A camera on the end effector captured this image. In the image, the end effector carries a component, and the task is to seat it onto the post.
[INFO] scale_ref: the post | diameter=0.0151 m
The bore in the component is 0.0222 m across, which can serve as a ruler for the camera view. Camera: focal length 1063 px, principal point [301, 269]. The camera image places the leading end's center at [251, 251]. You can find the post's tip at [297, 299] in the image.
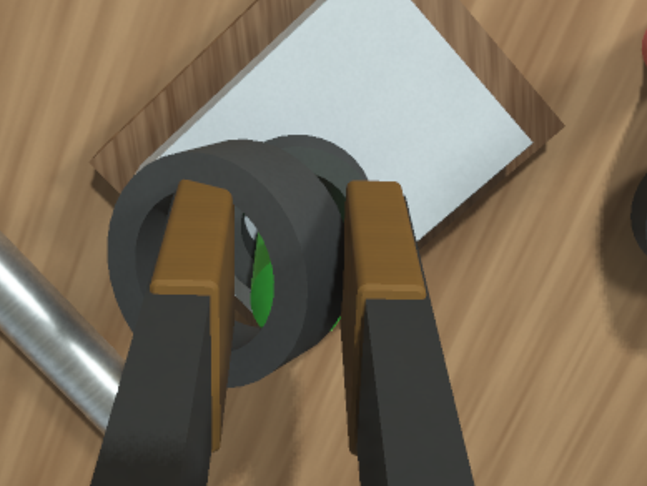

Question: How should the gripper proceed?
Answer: Swing the component's tail end 30.1° right, pivoting on its leading end. Move the component 7.3 mm right and 12.5 mm to the far side. Then guide it straight on.
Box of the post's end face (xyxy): [250, 254, 344, 343]
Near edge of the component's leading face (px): [257, 140]
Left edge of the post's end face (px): [250, 297]
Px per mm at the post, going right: 6.3
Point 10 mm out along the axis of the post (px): [297, 322]
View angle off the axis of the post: 20.1°
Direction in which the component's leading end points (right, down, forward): [0.50, -0.24, 0.83]
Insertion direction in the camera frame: [0.00, -0.32, 0.95]
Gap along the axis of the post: 15.7 mm
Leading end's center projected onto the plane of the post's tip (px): [255, 221]
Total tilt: 30.1°
